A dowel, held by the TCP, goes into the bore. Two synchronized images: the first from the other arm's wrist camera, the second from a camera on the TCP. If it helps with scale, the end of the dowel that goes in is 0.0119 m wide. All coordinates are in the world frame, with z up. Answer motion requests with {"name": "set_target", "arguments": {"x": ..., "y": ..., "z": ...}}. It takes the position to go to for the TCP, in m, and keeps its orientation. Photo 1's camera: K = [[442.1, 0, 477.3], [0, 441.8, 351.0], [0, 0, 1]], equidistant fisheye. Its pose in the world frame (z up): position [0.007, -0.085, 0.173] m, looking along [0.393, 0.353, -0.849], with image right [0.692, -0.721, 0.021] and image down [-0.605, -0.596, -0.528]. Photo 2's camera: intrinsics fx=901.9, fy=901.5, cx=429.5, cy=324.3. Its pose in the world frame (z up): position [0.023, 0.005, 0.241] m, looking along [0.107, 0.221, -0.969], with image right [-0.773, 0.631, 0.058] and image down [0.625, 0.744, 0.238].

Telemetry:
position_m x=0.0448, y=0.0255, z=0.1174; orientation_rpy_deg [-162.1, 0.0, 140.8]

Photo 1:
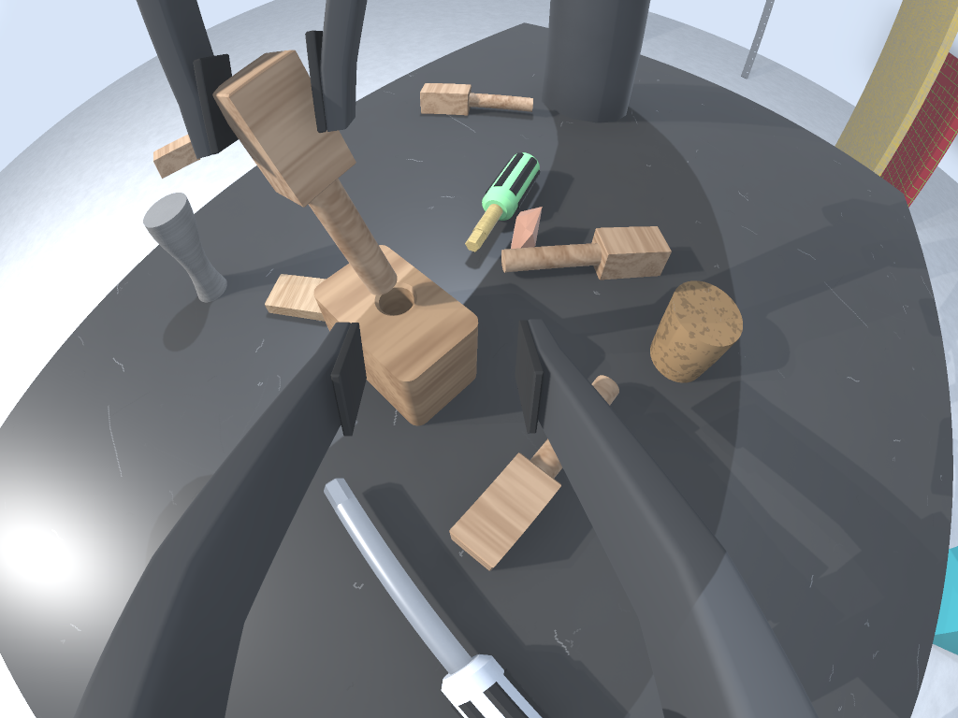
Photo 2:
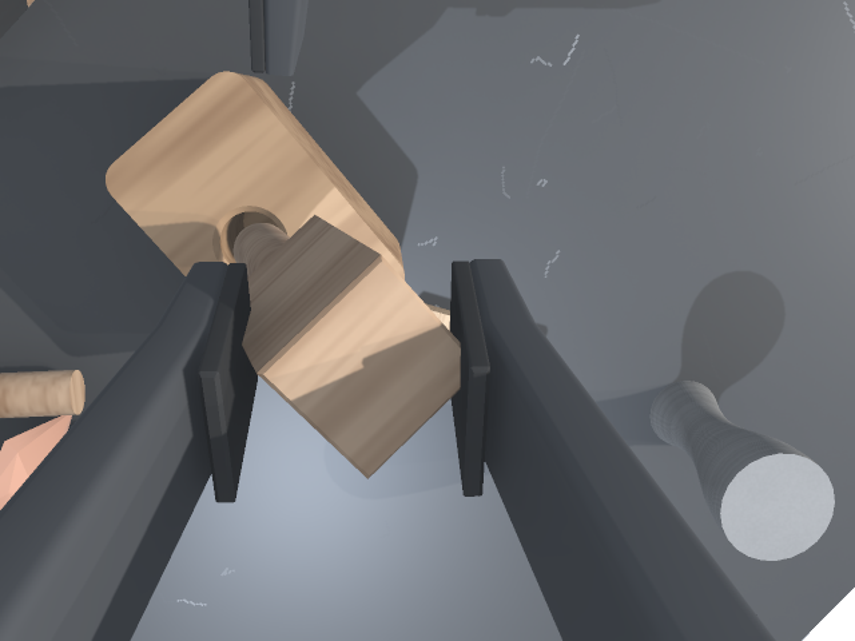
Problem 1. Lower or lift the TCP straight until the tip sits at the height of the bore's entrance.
{"name": "set_target", "arguments": {"x": 0.0448, "y": 0.0255, "z": 0.1070}}
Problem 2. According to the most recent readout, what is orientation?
[-162.1, 0.0, 140.8]
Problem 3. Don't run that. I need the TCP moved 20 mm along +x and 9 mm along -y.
{"name": "set_target", "arguments": {"x": 0.0648, "y": 0.0165, "z": 0.1174}}
